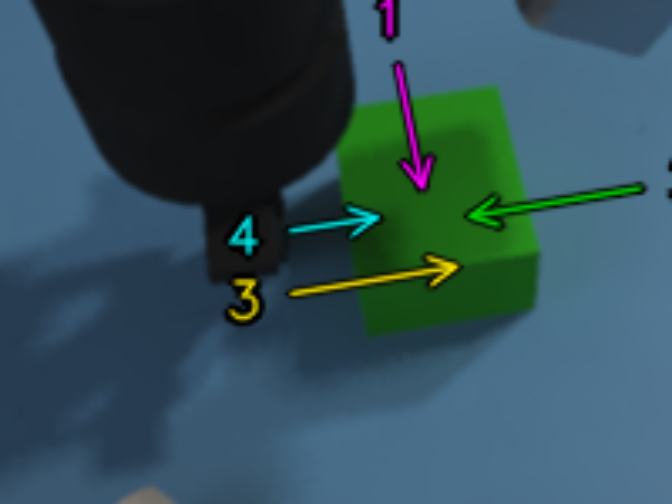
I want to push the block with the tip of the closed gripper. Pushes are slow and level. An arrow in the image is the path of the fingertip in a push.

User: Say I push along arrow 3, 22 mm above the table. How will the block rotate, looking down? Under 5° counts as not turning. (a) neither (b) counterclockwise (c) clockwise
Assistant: b

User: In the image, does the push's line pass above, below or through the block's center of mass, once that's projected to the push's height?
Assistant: Below it

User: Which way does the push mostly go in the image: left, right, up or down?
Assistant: right

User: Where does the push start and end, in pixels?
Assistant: From (291, 293) to (455, 266)
